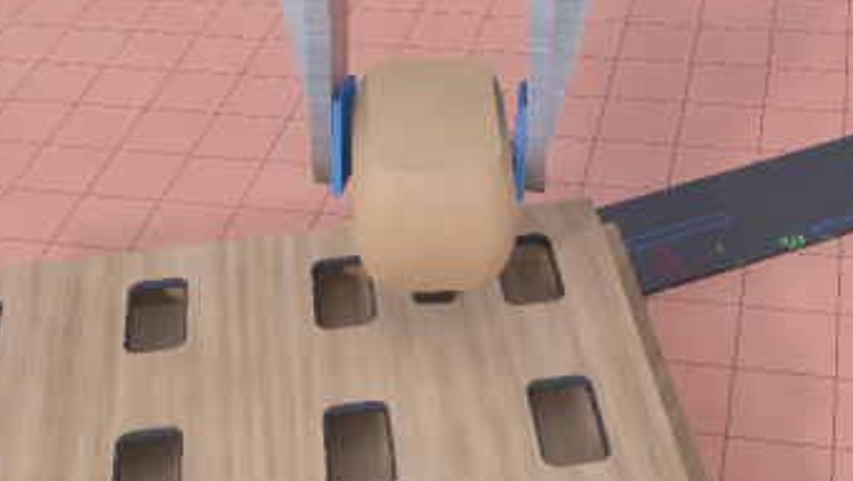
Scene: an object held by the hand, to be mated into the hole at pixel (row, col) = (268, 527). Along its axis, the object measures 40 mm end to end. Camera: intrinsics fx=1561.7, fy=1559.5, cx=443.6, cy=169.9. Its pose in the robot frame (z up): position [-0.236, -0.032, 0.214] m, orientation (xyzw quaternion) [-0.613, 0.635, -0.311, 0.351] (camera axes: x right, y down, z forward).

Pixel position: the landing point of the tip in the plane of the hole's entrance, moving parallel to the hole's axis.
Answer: (431, 277)

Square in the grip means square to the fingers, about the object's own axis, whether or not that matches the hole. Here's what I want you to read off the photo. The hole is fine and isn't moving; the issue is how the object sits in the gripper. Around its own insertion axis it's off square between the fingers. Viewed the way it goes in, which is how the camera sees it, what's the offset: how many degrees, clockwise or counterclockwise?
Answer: 8 degrees counterclockwise

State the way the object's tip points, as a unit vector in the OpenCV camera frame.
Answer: [-0.01, 0.69, 0.72]

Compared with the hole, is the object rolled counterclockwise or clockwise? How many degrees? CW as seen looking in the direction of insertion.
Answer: Clockwise, 3 deg

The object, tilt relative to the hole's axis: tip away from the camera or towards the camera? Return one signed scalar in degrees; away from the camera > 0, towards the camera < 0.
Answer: +12

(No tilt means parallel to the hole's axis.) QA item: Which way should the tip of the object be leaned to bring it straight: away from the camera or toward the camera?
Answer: The tip should be leaned 12° toward the camera.

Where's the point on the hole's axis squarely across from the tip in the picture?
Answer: (527, 259)

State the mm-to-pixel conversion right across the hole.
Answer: 5.4

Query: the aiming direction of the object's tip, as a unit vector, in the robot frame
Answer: [0.21, 0.08, -0.97]

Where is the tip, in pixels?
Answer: (431, 268)

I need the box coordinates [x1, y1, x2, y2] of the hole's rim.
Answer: [494, 234, 562, 304]

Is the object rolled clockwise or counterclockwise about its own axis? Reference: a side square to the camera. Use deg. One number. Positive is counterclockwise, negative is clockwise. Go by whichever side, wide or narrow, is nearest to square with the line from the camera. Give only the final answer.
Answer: +4

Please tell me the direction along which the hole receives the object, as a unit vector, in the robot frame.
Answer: [0.00, 0.00, -1.00]

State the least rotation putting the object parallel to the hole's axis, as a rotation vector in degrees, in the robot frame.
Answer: [-4, 12, 0]

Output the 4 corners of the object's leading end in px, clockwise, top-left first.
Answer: (408, 234), (448, 233), (454, 302), (413, 304)

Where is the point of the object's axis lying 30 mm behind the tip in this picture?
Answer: (432, 153)

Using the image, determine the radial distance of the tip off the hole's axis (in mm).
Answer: 17.7 mm
